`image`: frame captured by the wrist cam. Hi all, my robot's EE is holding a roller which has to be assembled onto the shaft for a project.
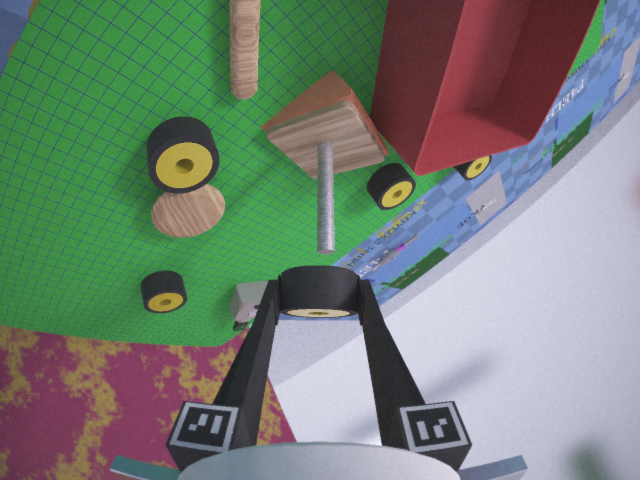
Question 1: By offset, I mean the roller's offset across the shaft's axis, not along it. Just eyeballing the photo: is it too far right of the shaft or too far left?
It's too far left.

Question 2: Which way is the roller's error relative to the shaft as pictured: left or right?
Left

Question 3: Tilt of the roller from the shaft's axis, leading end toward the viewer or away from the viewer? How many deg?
1° away

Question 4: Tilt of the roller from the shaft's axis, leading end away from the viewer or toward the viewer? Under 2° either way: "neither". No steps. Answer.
neither

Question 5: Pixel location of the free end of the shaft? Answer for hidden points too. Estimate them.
(325, 251)

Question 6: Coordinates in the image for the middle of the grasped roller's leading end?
(319, 275)

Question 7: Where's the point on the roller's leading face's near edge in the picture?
(318, 264)

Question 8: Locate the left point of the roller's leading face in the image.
(281, 274)

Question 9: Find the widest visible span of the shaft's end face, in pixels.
18

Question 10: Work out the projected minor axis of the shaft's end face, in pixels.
5

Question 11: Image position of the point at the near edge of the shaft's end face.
(325, 249)

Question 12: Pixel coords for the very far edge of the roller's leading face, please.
(319, 283)

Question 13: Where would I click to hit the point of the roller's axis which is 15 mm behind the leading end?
(318, 303)

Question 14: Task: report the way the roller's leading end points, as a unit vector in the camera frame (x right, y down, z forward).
[0.02, -0.94, 0.35]

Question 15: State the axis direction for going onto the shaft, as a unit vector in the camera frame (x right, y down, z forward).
[0.00, -0.94, 0.33]

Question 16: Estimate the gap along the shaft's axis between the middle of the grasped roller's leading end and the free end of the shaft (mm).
13.0

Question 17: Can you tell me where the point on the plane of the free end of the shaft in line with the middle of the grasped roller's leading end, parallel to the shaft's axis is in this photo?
(319, 251)

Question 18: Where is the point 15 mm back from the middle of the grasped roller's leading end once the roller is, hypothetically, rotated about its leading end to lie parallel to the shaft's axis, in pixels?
(319, 303)
